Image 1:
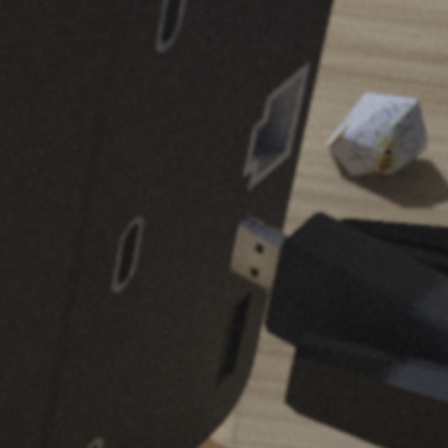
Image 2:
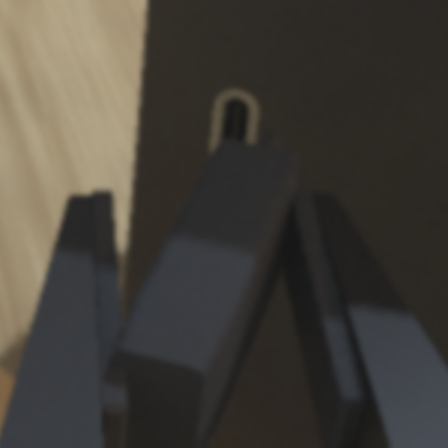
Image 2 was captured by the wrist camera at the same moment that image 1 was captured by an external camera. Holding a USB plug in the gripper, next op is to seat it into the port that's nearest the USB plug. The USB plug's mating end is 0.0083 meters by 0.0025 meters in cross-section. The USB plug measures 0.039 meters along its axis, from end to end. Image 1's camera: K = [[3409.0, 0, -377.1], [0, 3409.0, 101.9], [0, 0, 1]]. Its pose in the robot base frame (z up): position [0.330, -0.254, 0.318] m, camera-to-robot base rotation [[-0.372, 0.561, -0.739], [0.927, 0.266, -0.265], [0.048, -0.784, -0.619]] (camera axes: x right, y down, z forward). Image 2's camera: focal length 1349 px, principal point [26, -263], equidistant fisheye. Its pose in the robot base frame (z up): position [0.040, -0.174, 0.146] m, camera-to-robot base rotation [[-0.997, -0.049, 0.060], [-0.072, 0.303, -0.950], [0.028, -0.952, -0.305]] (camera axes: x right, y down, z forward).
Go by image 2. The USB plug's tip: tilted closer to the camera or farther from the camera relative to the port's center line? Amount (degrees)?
0°
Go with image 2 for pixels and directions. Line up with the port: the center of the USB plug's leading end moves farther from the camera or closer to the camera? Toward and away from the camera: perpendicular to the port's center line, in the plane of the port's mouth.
Farther
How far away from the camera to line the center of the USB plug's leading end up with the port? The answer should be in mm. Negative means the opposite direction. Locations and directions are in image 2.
+5.7
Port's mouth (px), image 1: [127, 254]
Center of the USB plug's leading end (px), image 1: [238, 242]
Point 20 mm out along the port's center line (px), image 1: [273, 334]
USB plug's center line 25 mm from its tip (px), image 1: [427, 342]
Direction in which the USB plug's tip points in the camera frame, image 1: [-0.76, -0.43, 0.49]
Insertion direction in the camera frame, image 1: [-0.76, -0.43, 0.49]
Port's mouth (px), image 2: [234, 130]
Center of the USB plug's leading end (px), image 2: [270, 162]
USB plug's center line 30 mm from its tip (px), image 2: [185, 347]
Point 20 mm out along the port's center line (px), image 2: [181, 232]
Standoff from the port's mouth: 10.5 mm
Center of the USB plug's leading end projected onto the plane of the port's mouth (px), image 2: [293, 110]
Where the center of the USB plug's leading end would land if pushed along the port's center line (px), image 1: [162, 201]
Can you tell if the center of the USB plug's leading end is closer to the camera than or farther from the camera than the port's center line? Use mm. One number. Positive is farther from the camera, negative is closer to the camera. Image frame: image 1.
+1.8
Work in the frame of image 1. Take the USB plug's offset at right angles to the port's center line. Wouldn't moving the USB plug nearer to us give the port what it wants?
Yes
